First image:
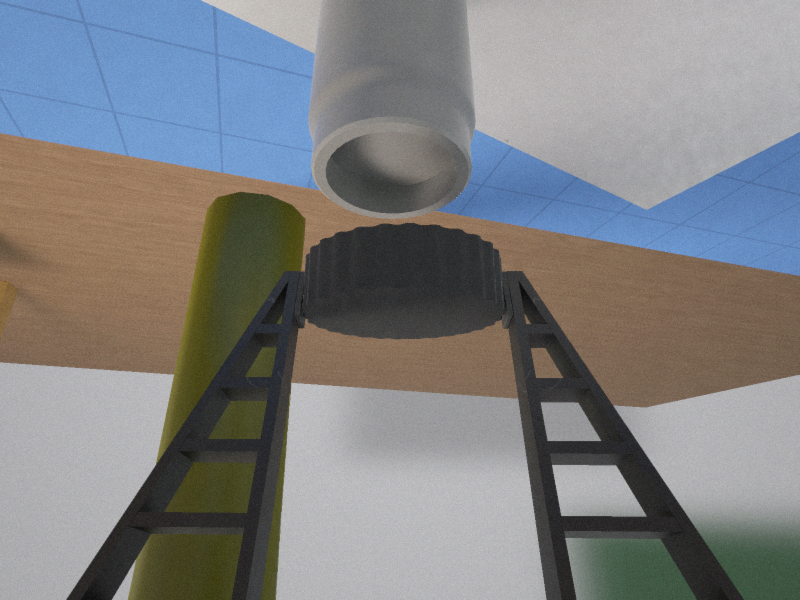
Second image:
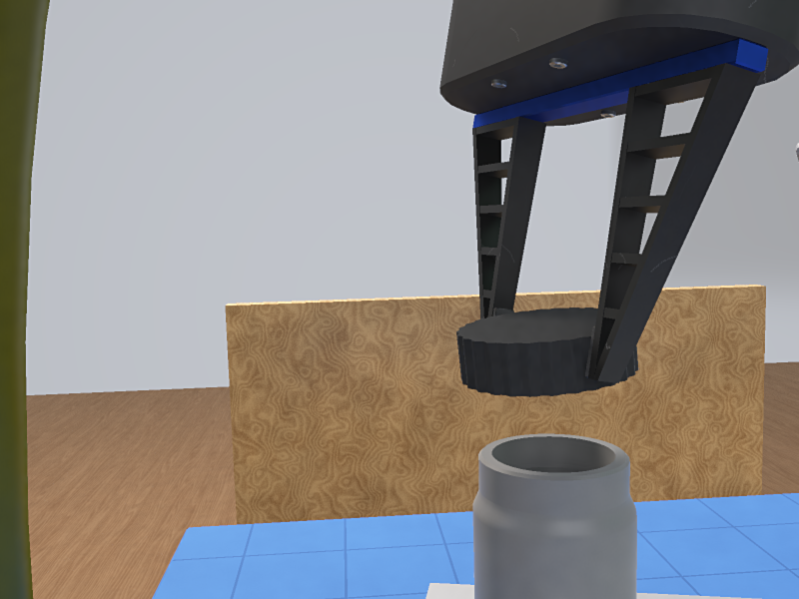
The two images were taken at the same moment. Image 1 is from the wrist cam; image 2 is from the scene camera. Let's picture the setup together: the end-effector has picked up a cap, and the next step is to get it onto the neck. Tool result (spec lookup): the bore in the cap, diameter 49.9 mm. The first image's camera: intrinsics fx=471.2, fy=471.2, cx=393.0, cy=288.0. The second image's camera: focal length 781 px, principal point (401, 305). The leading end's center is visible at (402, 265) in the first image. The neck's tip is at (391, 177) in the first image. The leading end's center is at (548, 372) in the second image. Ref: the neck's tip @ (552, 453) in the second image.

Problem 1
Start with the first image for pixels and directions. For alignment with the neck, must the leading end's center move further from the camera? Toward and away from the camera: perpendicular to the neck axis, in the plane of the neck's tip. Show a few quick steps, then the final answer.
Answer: The first image: leading end at (402, 265), neck at (391, 177)
The second image: leading end at (548, 372), neck at (552, 453)
Let g be the gap along the axis, d the offset away from the first image's camera, and s the offset to the right in the first image
s ≈ 3.5 mm
In the first image it looks 24.8 mm out along the axis: 0.8 g + 0.6 d - 0.01 s = 24.8
In the second image it looks 25.5 mm out along the axis: 0.96 g - 0.16 d - 0.25 s = 25.5
Solving: g = 28.1 mm, d = 3.9 mm
=> No

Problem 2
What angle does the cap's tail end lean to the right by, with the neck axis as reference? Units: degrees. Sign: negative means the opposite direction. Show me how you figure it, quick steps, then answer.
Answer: Leading end at (402, 265)
10 mm back along its center line: (403, 298)
If it were straight, that would be at (402, 297)
The difference has a component of 0.2 px to the right
At about 3.54 px/mm, that's 0.2 / 3.54 = 0.1 mm
Its tail end leans asin(0.1 / 10) = 1° that way, so its leading end points to the left
=> 1

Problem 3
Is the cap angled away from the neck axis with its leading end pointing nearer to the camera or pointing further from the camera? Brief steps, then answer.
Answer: Leading end at (402, 265)
10 mm back along its center line: (403, 298)
If it were straight, that would be at (402, 297)
The difference has a component of 1.3 px further from the camera
At about 1.36 px/mm, that's 1.3 / 1.36 = 1.0 mm
Its tail end leans asin(1.0 / 10) = 6° that way, so its leading end points nearer to the camera
=> Nearer

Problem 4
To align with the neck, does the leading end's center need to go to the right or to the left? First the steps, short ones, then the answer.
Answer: Leading end at (402, 265), neck at (391, 177)
Gap along the axis ≈ 28.2 mm
Pushed straight on, it lands at (402, 185)
Its miss has a component of 11.4 px to the right
Scale that way ≈ 3.22 px/mm
Offset = 11.4 / 3.22 = 3.5 mm
=> Left
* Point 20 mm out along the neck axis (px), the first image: (390, 234)
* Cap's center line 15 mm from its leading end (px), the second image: (543, 326)
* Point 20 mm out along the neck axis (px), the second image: (552, 393)
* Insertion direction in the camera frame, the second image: [0.03, 0.99, 0.11]
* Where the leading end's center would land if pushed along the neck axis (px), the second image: (548, 457)

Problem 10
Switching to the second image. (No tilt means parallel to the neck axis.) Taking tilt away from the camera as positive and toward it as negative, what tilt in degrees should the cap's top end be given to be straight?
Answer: +3°

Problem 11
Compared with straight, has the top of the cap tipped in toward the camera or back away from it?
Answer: It has tipped 3 degrees in toward the camera.
